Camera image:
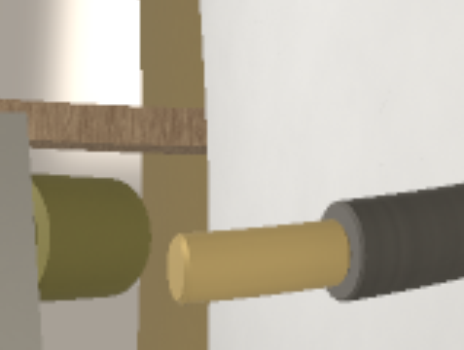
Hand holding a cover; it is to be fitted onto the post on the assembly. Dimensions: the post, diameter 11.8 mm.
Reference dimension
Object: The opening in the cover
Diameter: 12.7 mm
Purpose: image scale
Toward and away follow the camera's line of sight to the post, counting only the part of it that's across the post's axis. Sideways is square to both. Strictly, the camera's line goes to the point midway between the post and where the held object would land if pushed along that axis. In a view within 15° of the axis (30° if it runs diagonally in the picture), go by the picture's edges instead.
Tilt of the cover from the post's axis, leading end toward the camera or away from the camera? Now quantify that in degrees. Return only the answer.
34° away
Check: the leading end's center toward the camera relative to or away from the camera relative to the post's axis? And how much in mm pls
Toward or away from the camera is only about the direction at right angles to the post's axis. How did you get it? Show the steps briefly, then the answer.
Leading end at x=107, y=237, post at x=175, y=269
Gap along the axis ≈ 10.1 mm
Pushed straight on, it lands at x=166, y=234
Its miss has a component of 7.8 px away from the camera
Scale that way ≈ 1.56 px/mm
Offset = 7.8 / 1.56 = 5.0 mm
Answer: 5.0 mm away
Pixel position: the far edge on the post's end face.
x=167, y=269
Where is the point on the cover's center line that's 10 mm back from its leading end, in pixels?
x=61, y=238
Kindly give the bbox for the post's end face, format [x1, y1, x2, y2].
[167, 238, 184, 300]
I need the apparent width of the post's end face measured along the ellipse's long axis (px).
61
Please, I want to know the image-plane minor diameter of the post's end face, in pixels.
17
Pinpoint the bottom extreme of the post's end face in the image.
x=176, y=300
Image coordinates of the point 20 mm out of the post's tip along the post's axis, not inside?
x=51, y=275
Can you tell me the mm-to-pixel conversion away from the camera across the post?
1.6
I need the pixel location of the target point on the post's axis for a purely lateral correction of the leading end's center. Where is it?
x=113, y=273
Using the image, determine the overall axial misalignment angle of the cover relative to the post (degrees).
34
